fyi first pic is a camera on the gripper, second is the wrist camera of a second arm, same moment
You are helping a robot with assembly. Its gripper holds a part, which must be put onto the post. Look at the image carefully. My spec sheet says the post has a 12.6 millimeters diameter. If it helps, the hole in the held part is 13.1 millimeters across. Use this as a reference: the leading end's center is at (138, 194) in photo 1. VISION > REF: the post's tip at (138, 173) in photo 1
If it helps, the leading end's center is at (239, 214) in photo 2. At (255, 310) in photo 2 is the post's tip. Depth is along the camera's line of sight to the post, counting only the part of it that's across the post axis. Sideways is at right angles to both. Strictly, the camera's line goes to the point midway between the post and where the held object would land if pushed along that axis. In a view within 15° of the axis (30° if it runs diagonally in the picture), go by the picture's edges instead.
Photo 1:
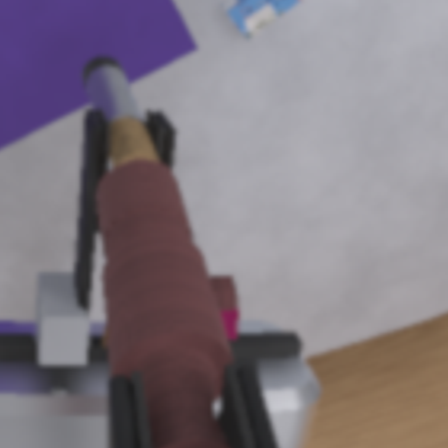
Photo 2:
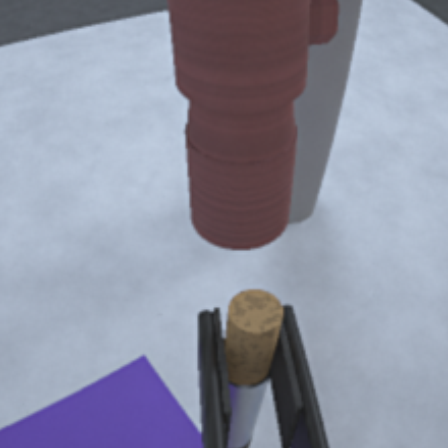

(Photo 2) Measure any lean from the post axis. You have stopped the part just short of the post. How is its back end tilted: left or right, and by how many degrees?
Left, 2°
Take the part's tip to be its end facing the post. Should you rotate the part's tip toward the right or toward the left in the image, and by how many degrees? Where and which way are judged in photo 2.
Toward the left, 2°
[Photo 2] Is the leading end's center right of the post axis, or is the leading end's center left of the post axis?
Left
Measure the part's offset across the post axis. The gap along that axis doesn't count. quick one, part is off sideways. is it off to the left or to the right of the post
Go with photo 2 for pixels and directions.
to the left
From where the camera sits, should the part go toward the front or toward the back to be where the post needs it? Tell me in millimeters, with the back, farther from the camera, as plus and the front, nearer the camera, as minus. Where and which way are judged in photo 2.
-5.1 mm
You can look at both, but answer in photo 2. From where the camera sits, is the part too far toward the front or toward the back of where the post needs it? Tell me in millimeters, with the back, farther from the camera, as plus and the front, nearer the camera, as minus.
+5.1 mm
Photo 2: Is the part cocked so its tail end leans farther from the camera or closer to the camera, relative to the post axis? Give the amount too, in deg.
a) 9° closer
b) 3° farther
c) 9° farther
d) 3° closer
d
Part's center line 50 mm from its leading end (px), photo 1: (165, 335)
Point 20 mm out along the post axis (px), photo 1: (152, 211)
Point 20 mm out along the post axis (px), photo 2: (266, 247)
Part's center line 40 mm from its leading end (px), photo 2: (239, 27)
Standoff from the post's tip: 23.3 mm
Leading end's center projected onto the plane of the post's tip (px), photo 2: (232, 290)
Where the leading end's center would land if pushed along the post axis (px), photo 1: (123, 151)
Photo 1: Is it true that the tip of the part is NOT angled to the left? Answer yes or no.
yes
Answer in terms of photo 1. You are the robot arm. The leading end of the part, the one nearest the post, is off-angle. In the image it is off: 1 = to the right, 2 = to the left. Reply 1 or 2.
1
